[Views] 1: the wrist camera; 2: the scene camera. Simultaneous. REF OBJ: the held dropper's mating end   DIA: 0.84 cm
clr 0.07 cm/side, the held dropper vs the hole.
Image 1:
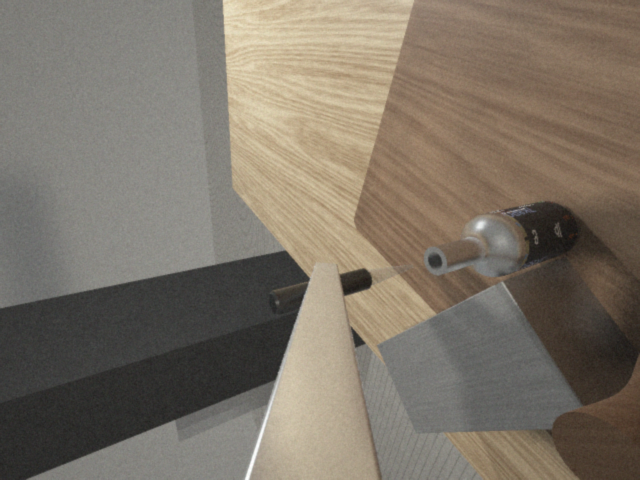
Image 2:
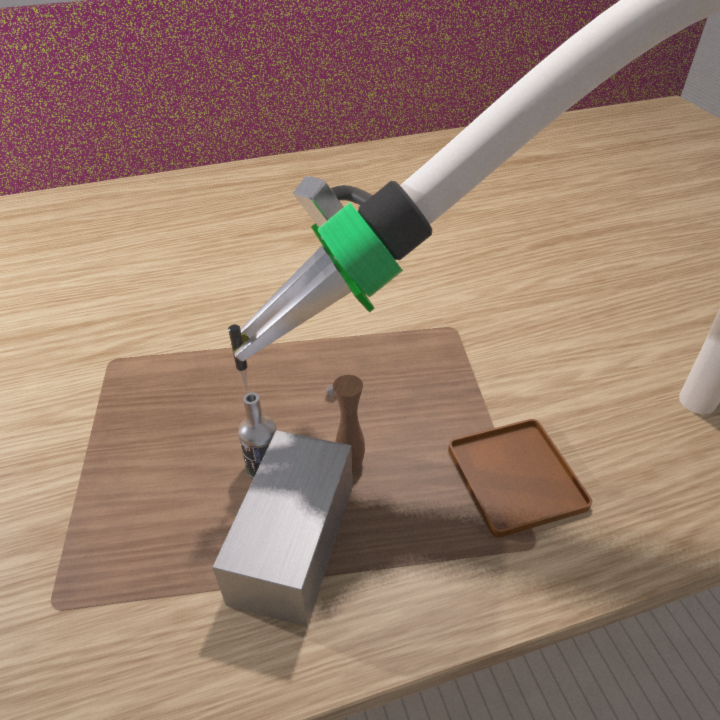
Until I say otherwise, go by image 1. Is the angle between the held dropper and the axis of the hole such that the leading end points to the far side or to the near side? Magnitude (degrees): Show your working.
If it were straight, the held dropper would be seen about 48° from end-on
It's seen about 48° from end-on
Its rear end leans 48 - 48 = 0°
Final answer: 0°
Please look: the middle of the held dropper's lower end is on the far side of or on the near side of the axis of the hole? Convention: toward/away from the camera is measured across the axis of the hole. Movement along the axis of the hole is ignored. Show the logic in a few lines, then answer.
Image 1: leading end at (412, 265), hole at (434, 261)
Image 2: leading end at (246, 390), hole at (251, 398)
Let g be the gap along the axis, d the offset away from image 1's camera, and s the offset downward in image 1
s ≈ -0.8 mm
In image 1 it looks 11.3 mm out along the axis: 0.7 g + 0.72 d = 11.3
In image 2 it looks 7.9 mm out along the axis: 0.69 g - 0.51 d - 0.51 s = 7.9
Solving: g = 13.1 mm, d = 3.0 mm
Final answer: far side
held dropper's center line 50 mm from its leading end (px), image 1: (332, 287)
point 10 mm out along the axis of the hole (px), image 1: (421, 264)
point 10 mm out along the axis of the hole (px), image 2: (249, 391)
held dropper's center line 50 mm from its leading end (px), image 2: (238, 351)
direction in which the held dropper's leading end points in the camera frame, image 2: [0.02, 0.73, 0.68]
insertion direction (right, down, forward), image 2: [0.01, 0.72, 0.69]
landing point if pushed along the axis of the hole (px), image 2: (248, 399)
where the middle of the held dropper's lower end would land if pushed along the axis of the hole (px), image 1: (430, 260)
